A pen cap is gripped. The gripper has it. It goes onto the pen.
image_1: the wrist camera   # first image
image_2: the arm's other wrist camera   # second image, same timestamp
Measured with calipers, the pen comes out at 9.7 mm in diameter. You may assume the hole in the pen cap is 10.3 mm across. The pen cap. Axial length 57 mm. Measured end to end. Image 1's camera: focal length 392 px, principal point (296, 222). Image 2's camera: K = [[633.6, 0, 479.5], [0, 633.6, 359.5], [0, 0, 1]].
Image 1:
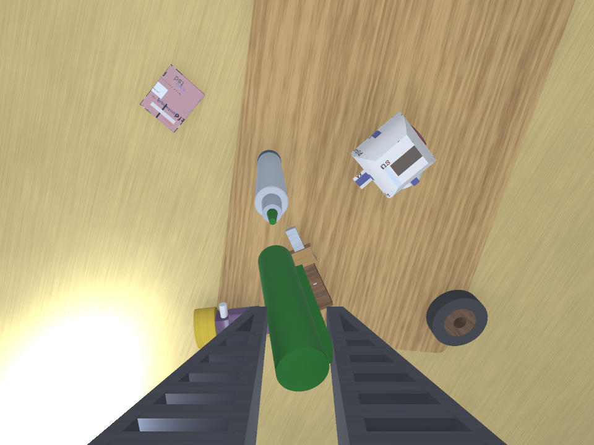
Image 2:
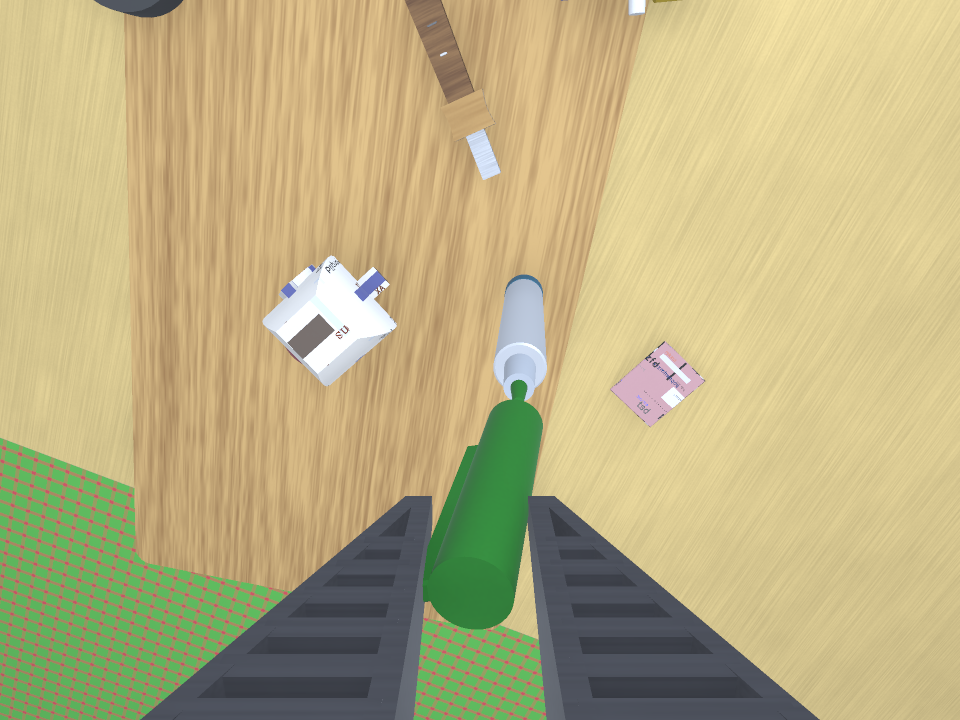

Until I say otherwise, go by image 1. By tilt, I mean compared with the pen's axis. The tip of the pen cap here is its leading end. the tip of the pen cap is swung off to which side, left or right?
left

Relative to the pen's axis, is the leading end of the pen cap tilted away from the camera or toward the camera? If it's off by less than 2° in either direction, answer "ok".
ok

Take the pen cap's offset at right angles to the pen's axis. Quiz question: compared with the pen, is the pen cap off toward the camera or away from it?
Away from it

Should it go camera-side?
Yes.

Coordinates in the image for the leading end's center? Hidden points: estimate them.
(275, 260)

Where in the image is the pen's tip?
(272, 221)

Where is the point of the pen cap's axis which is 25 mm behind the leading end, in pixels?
(284, 296)

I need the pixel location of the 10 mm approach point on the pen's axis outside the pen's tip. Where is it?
(273, 230)

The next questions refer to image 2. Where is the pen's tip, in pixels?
(518, 402)

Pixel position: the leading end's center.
(515, 424)

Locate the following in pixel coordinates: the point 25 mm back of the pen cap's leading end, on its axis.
(500, 480)

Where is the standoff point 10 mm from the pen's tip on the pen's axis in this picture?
(517, 418)

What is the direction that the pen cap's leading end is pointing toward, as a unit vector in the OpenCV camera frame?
[0.16, -0.33, 0.93]

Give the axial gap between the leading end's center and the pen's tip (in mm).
25

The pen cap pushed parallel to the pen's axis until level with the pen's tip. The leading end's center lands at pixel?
(517, 382)

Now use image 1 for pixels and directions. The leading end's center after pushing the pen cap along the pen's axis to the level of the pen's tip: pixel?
(273, 234)

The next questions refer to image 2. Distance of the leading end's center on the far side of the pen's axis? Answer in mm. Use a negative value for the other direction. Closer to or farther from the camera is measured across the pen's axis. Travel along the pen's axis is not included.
-6

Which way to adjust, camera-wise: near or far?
Far.
